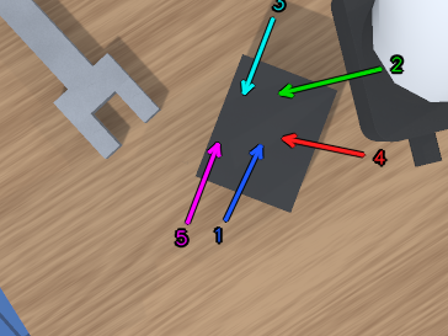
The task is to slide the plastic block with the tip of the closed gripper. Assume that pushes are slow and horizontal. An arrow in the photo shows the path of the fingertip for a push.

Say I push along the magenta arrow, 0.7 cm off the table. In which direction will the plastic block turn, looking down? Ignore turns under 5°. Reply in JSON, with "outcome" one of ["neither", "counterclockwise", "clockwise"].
{"outcome": "clockwise"}
